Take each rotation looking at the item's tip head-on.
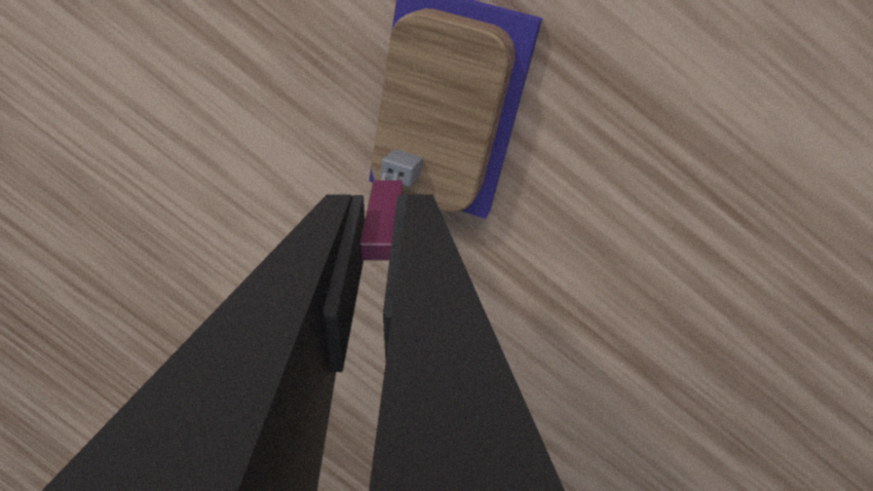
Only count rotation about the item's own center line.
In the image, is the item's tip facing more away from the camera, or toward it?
Away

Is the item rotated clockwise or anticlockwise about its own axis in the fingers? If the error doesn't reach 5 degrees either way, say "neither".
neither
